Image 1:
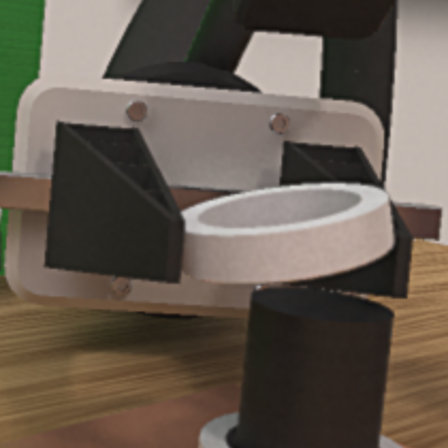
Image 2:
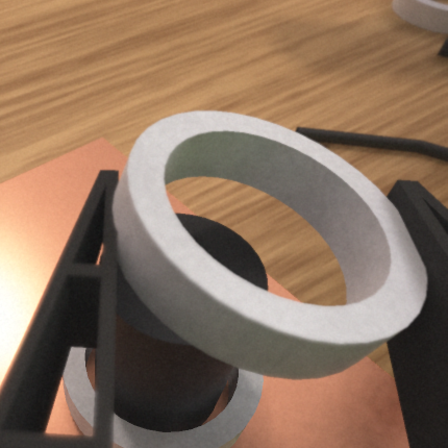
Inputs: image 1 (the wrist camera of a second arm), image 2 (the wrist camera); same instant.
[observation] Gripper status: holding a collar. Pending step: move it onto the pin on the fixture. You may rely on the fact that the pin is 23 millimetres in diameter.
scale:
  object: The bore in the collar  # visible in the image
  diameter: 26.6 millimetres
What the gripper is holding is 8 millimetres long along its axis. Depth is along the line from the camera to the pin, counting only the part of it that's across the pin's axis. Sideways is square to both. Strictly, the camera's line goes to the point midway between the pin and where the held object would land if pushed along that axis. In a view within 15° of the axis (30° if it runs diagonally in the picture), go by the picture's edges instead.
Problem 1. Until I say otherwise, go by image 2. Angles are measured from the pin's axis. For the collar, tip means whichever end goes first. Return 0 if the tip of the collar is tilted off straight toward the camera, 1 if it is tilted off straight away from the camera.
0
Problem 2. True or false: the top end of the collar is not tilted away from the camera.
False
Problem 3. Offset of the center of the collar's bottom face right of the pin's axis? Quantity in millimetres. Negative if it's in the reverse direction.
7
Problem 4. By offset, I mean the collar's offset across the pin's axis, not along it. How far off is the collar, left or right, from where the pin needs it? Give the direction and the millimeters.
7 mm right
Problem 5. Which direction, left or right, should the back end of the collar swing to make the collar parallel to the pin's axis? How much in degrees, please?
left, 12.9°
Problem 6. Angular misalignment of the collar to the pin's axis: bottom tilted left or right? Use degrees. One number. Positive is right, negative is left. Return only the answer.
-12.9
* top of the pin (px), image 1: (321, 303)
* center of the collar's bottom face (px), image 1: (284, 252)
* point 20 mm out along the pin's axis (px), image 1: (334, 181)
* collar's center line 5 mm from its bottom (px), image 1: (280, 222)
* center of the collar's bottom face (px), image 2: (244, 251)
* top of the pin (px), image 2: (181, 272)
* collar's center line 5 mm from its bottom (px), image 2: (265, 222)
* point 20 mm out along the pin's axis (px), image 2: (210, 154)
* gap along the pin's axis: 8 mm
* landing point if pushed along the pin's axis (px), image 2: (230, 287)
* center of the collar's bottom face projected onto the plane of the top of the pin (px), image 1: (279, 297)
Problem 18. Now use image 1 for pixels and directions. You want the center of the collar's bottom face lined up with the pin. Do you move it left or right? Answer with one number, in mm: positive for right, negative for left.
7
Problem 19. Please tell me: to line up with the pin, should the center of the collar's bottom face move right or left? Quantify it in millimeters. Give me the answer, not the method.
right, 7 mm
